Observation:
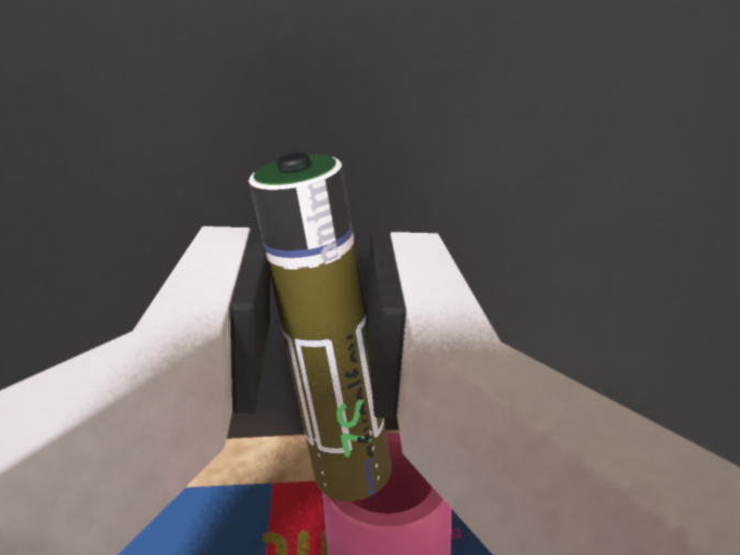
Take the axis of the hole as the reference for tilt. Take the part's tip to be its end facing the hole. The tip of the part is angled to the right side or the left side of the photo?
It is angled to the right side.
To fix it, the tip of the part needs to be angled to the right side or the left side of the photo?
It needs to be angled to the left side.
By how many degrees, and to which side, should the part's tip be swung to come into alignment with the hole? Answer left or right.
5.9 degrees, left
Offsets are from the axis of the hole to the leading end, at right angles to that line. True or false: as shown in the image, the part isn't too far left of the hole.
False
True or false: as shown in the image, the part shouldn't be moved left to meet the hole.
True
